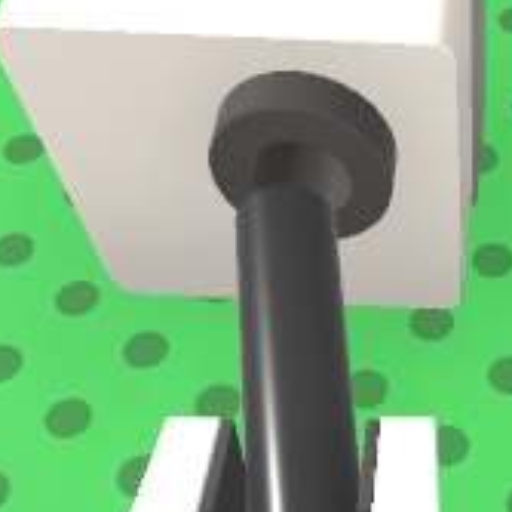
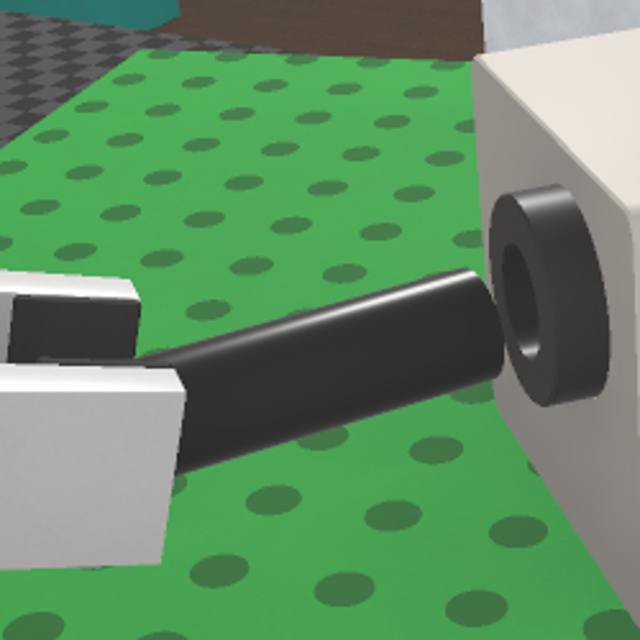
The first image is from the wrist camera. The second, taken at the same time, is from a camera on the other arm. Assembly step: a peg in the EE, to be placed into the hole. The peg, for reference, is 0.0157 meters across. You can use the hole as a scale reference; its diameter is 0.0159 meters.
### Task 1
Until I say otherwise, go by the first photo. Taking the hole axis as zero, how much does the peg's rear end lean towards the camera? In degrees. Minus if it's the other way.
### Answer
4

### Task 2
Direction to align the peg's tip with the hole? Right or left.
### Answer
right

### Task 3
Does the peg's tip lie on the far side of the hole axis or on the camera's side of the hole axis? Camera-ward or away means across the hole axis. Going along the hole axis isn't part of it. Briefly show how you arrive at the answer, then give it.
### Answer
The first photo: leading end at (285, 222), hole at (301, 180)
The second photo: leading end at (476, 323), hole at (520, 300)
Let g be the gap along the axis, d the offset away from the first photo's camera, and s the offset to the right in the first photo
s ≈ -1.1 mm
In the first photo it looks 6.7 mm out along the axis: 0.74 g + 0.68 d = 6.7
In the second photo it looks 1.9 mm across the axis (down is positive): 0.72 d + 0.69 s = 1.9
Solving: g = 5.7 mm, d = 3.7 mm
Answer: far side

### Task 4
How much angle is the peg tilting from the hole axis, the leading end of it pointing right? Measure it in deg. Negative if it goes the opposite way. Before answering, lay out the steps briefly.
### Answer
Leading end at (285, 222)
30 mm back along its center line: (297, 380)
If it were straight, that would be at (255, 382)
The difference has a component of 40.4 px right
At about 7.05 px/mm, that's 40.4 / 7.05 = 5.7 mm
Its rear end leans asin(5.7 / 30) = 11° that way, so its leading end points left
Answer: -11
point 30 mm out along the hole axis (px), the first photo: (271, 337)
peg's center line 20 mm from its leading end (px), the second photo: (341, 363)
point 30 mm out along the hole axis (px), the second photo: (300, 343)
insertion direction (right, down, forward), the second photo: [0.97, -0.19, 0.18]
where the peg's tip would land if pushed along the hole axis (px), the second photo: (516, 316)
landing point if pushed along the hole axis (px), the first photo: (291, 194)
